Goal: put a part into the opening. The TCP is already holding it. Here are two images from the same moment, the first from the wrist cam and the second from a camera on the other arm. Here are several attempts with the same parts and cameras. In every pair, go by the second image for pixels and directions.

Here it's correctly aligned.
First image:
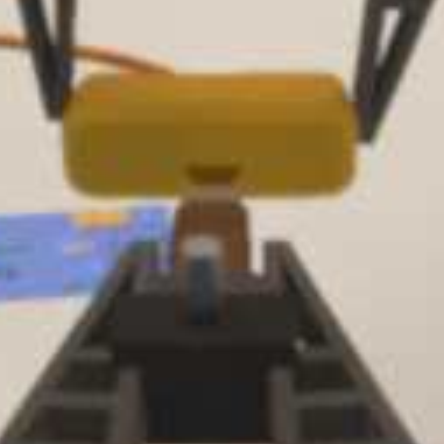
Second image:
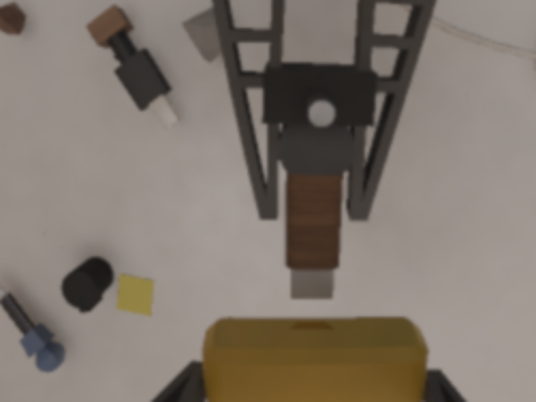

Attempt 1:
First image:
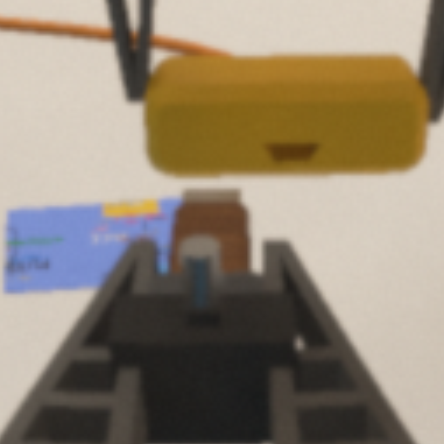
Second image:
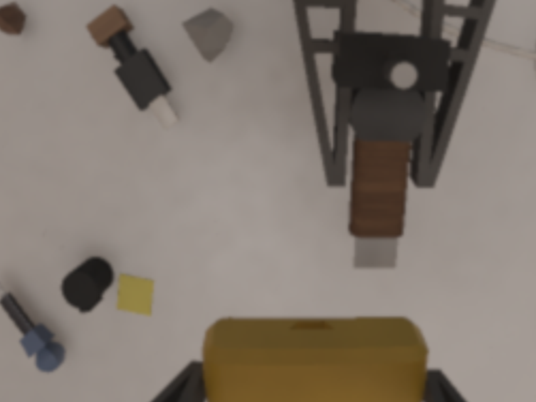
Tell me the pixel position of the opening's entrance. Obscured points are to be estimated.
[311, 325]

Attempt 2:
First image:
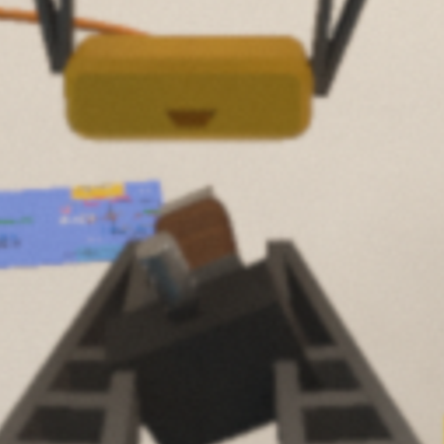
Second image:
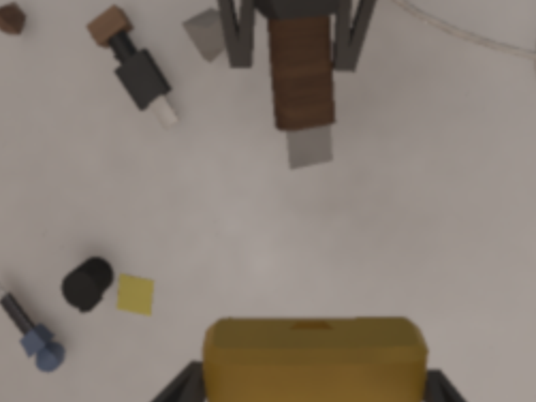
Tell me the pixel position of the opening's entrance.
[311, 325]

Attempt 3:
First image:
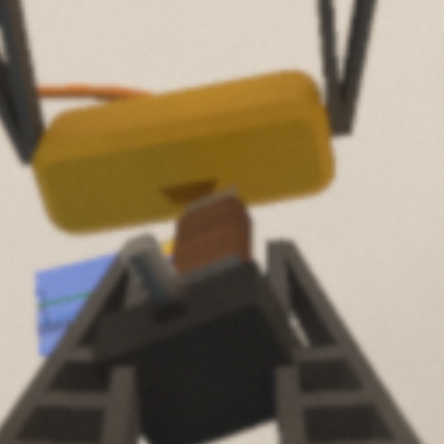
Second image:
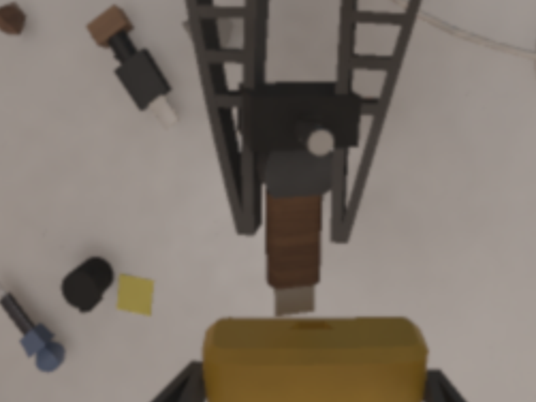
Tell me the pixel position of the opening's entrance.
[311, 325]

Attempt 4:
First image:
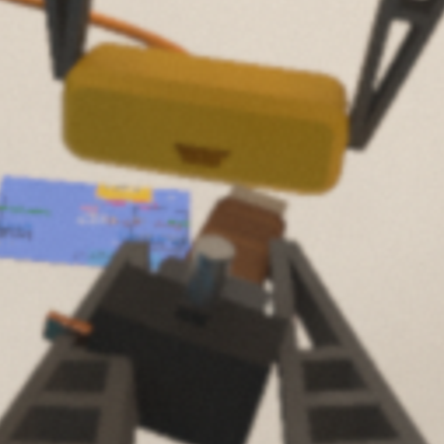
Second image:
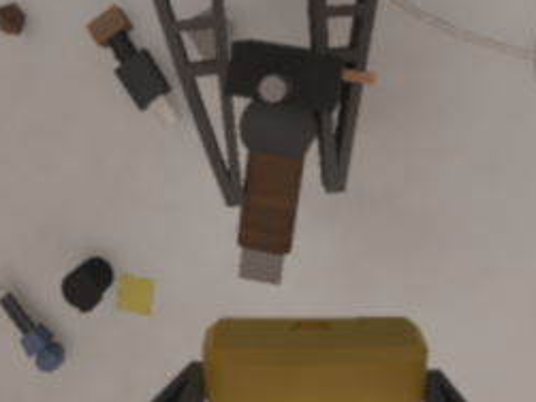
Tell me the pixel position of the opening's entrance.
[311, 325]

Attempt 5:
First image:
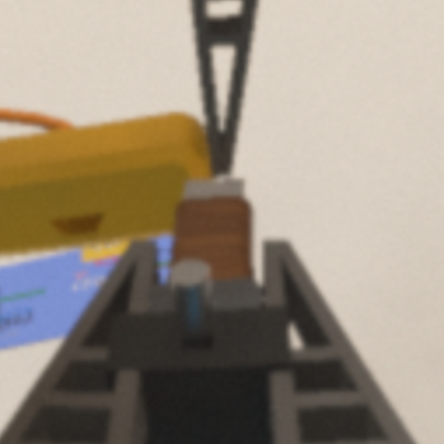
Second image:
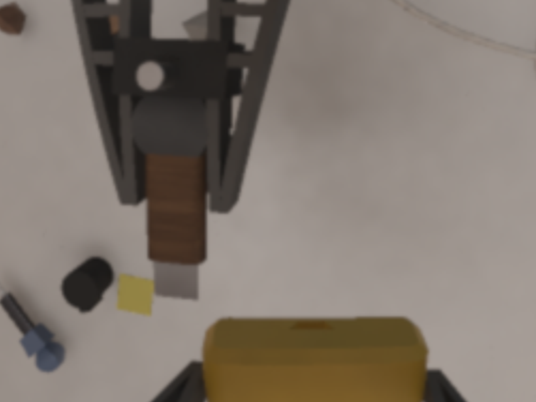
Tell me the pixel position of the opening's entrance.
[311, 325]
